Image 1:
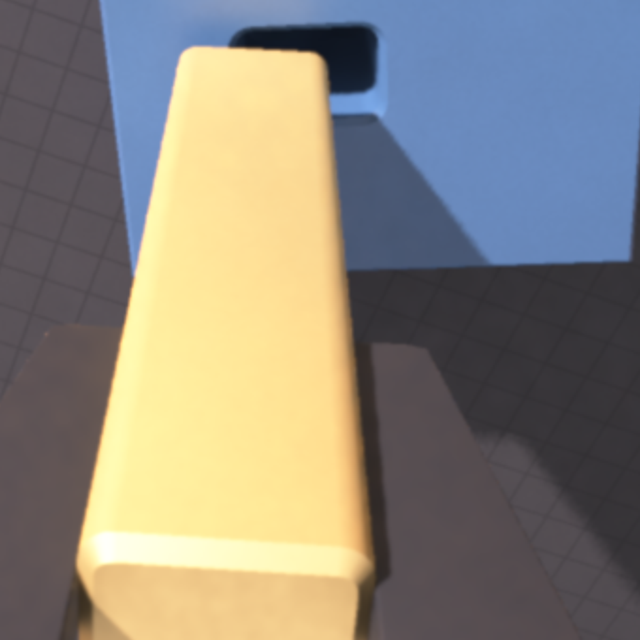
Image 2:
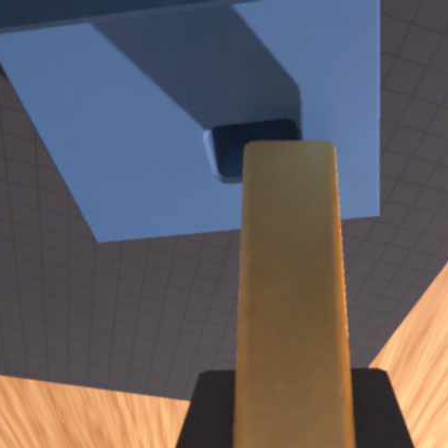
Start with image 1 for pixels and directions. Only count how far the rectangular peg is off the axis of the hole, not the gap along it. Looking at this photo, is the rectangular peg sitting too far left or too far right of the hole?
It's sitting too far left.
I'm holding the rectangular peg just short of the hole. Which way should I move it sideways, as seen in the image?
Right.
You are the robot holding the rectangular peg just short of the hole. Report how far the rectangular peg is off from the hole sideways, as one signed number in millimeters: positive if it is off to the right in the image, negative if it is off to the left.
-7.7 mm
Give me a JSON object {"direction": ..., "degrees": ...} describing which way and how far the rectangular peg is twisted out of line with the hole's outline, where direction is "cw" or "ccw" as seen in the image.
{"direction": "cw", "degrees": 6.3}
